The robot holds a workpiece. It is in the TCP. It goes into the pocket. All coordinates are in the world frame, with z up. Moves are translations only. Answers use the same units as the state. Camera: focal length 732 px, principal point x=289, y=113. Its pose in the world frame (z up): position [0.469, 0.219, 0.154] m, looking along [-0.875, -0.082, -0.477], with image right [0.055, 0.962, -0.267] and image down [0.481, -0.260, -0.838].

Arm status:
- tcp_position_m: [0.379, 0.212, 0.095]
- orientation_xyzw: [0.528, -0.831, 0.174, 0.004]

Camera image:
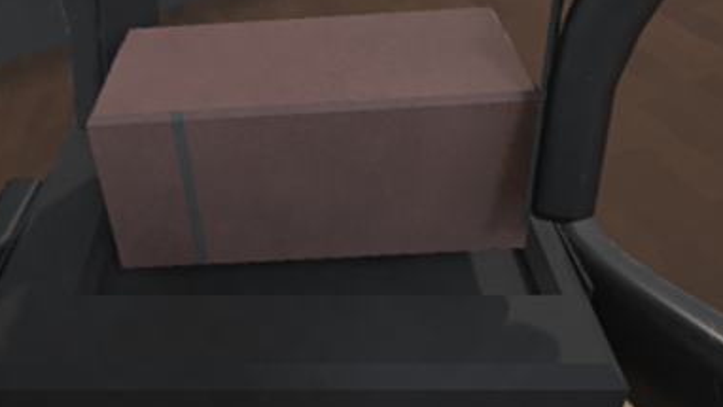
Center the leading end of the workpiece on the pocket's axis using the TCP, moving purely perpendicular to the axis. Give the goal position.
[0.376, 0.212, 0.095]

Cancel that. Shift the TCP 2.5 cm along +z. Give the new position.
[0.379, 0.212, 0.120]

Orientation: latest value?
[0.528, -0.831, 0.174, 0.004]
